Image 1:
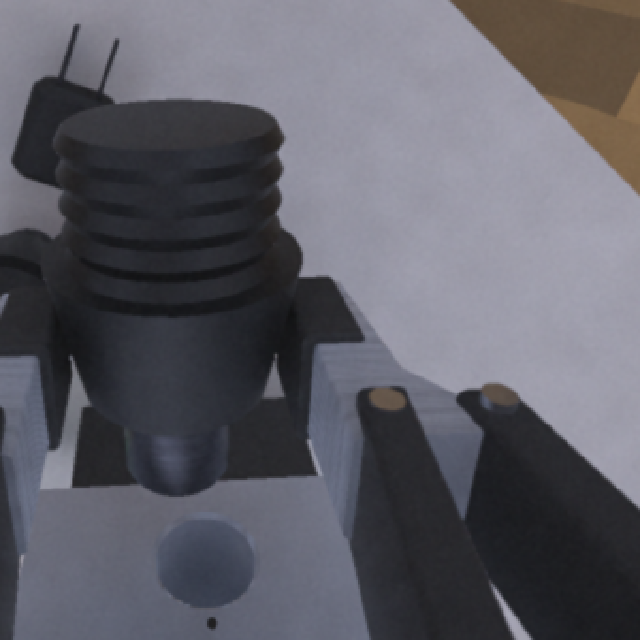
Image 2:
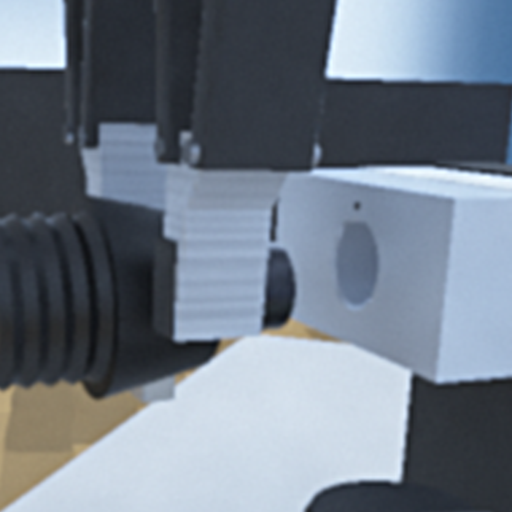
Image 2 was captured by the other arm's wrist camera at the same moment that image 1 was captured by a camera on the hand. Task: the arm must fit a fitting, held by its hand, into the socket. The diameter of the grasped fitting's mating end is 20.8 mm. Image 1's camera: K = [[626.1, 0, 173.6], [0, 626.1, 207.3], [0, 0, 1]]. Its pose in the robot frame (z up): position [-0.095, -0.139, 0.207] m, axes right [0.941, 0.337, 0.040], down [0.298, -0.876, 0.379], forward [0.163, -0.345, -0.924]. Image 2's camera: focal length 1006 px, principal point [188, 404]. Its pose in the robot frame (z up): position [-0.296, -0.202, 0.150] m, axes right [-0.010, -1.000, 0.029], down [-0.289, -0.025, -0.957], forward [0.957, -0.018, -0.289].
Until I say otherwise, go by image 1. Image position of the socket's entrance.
[205, 556]
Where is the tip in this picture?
[177, 458]
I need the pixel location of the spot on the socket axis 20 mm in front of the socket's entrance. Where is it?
[205, 485]
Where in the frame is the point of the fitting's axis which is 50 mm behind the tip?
[171, 232]
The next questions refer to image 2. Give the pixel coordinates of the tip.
[276, 286]
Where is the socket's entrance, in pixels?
[353, 264]
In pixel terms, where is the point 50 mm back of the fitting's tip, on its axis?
[73, 299]
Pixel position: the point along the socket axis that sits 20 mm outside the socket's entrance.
[281, 266]
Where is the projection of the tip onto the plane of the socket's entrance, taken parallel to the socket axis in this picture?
[363, 282]
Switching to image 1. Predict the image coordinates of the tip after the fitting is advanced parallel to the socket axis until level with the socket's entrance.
[179, 542]
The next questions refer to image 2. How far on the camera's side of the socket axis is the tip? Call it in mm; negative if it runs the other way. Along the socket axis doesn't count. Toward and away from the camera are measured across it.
4.5
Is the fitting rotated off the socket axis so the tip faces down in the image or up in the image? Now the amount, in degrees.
Up, 1°
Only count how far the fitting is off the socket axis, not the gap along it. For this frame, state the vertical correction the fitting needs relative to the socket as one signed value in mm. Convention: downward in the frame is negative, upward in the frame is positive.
+4.6 mm
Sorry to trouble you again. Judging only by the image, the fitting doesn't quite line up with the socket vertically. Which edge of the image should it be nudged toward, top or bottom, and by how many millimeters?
Top, 4.6 mm
